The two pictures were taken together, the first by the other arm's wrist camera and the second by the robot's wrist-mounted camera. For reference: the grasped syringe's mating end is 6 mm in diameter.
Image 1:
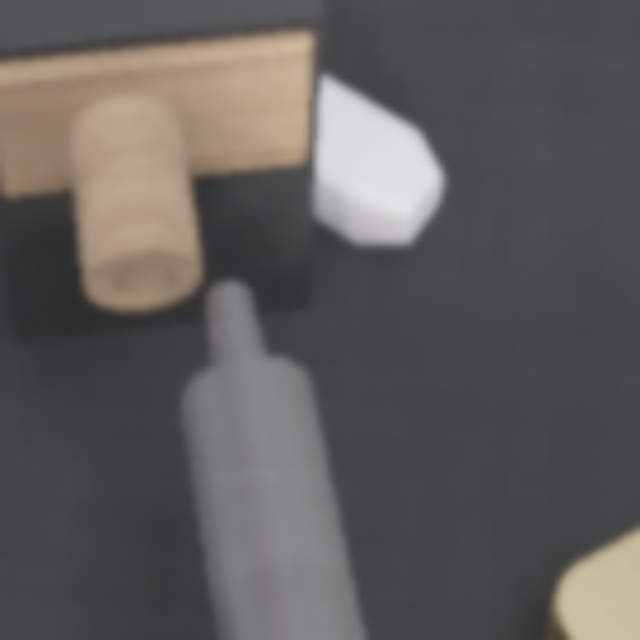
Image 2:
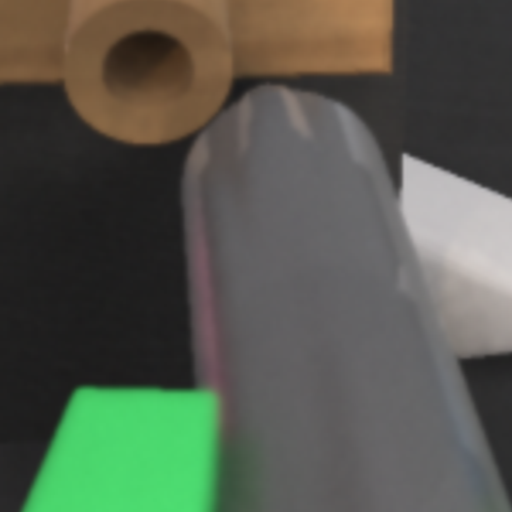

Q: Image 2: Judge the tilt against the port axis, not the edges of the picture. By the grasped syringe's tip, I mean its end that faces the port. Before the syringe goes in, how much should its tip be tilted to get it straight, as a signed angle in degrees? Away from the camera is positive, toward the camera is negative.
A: -10°
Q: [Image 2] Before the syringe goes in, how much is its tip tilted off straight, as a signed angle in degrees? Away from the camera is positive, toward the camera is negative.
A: +10°
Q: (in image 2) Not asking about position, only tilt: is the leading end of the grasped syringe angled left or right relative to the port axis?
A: Left
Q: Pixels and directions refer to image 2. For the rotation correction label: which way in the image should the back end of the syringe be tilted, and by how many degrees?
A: Left, 2°
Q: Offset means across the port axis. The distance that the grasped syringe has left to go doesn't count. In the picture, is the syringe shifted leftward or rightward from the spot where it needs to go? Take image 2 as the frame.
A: It's shifted rightward.
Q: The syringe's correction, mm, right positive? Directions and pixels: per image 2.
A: -9.2 mm
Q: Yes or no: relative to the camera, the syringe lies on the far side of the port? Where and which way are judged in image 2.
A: Yes
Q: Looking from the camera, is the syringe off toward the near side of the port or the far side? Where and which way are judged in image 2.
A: Far side
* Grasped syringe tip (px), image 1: [227, 296]
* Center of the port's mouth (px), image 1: [143, 279]
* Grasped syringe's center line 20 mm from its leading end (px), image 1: [254, 442]
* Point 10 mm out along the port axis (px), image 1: [153, 359]
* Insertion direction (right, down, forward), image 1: [-0.15, -0.83, 0.54]
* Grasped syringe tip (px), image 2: [268, 113]
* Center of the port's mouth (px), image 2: [148, 70]
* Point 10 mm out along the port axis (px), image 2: [146, 140]
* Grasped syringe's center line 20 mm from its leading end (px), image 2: [292, 224]
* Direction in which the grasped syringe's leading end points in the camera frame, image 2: [-0.10, -0.19, 0.98]
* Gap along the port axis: 1.6 mm
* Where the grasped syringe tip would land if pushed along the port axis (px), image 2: [267, 103]
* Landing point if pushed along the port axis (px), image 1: [226, 284]
